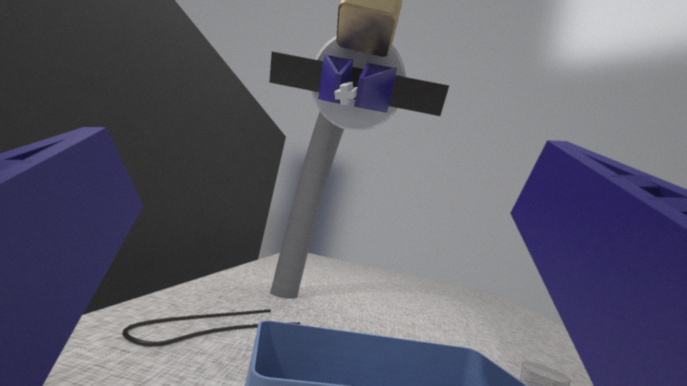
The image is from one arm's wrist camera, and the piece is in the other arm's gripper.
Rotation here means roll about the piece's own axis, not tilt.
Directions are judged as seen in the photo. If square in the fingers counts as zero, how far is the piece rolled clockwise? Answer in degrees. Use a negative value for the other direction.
-12
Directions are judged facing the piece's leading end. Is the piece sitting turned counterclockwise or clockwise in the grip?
counterclockwise
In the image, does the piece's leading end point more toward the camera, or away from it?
toward
